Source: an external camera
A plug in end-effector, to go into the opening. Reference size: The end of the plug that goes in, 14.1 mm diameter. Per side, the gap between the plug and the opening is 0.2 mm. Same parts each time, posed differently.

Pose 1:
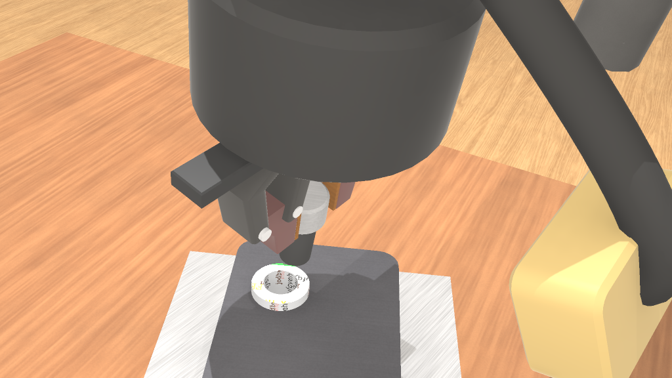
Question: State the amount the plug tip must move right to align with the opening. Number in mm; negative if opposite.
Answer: -5.3
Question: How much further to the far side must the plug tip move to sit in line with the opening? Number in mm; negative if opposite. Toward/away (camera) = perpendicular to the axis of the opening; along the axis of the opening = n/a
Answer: 3.3
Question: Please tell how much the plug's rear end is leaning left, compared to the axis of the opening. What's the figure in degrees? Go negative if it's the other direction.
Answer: -3
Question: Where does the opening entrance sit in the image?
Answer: (280, 282)
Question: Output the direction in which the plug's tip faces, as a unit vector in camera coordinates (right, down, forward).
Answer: [-0.13, 0.70, 0.70]

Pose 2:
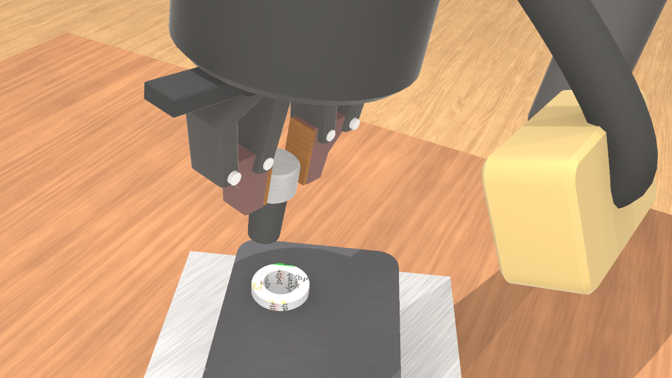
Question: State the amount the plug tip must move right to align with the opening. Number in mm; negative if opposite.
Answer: 7.4
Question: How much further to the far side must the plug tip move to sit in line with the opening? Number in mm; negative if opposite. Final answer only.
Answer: 1.8
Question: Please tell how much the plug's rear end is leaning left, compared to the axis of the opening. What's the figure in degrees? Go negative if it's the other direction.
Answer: -5
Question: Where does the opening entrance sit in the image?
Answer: (280, 282)
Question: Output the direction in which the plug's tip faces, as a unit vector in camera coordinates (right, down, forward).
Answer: [-0.17, 0.79, 0.59]

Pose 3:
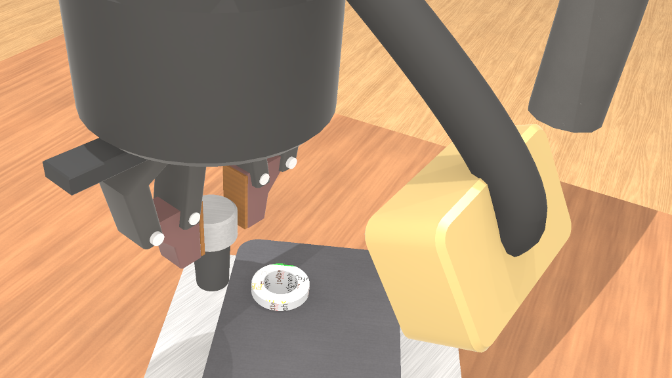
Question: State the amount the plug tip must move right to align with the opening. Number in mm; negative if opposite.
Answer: 27.3
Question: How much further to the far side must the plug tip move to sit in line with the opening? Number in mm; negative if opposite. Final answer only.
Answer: 10.6
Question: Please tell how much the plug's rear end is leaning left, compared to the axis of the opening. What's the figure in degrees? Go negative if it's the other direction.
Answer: 0
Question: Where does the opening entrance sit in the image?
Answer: (280, 282)
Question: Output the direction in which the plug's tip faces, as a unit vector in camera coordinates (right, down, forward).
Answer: [-0.08, 0.81, 0.57]

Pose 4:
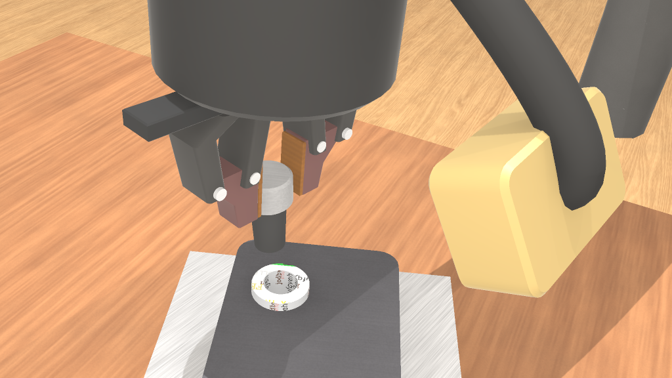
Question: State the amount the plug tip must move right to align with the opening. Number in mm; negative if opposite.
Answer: 5.0
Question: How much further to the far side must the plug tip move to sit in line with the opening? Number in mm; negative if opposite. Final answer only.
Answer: -4.3
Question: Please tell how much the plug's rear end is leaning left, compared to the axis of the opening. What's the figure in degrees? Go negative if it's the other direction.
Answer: 3
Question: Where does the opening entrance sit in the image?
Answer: (280, 282)
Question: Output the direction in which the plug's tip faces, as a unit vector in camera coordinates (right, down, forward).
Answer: [-0.03, 0.78, 0.62]

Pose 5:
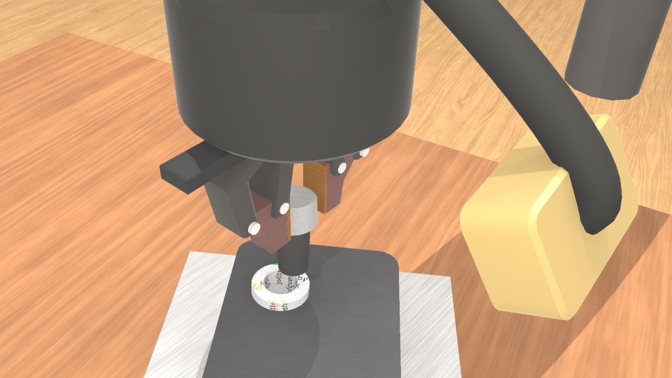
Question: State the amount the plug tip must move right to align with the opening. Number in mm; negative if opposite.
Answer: -5.0
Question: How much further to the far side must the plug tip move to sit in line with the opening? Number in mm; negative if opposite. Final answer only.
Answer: -5.7
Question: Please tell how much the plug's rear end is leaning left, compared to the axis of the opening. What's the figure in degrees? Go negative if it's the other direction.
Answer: 3
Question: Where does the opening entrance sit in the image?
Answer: (280, 282)
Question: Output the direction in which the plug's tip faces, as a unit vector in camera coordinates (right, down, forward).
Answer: [-0.02, 0.86, 0.51]

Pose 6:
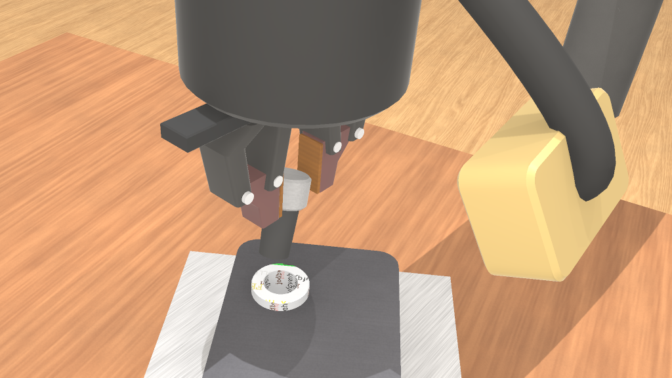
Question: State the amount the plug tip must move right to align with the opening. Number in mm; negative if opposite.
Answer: 3.2
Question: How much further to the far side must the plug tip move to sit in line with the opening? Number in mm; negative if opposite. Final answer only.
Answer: -5.5
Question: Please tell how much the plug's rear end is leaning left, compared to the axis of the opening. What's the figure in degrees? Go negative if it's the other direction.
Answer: -7
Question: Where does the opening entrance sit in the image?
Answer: (280, 282)
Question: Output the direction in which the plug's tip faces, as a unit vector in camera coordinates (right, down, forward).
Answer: [-0.18, 0.95, 0.27]

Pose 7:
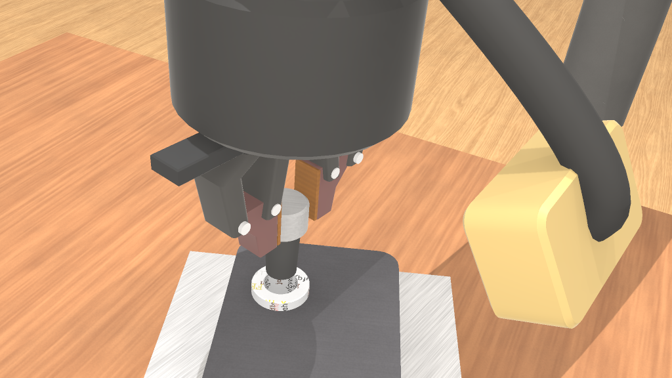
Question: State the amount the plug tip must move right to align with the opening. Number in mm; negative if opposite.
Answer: 0.0
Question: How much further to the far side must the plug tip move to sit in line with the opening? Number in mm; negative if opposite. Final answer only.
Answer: 0.0
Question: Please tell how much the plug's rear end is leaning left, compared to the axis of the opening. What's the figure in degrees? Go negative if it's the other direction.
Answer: 0
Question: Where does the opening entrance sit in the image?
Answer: (280, 282)
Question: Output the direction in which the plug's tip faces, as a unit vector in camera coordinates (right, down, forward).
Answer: [-0.08, 0.81, 0.57]

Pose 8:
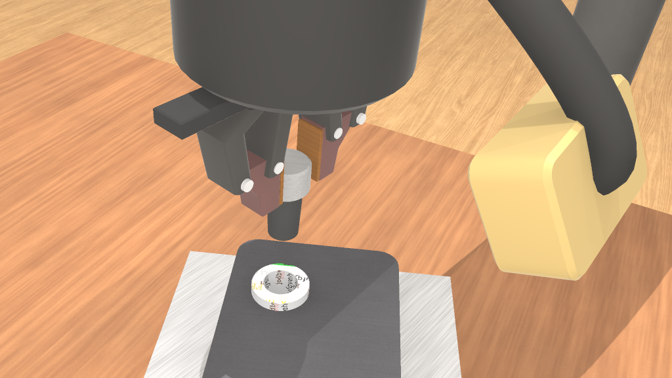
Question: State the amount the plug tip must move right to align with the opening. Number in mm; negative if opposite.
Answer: -0.1
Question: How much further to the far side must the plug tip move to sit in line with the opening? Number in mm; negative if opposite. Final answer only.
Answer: -9.2
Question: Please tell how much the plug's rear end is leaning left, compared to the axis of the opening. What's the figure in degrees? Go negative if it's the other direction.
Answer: 0
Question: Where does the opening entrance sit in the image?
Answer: (280, 282)
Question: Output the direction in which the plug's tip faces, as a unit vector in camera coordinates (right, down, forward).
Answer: [-0.08, 0.80, 0.60]
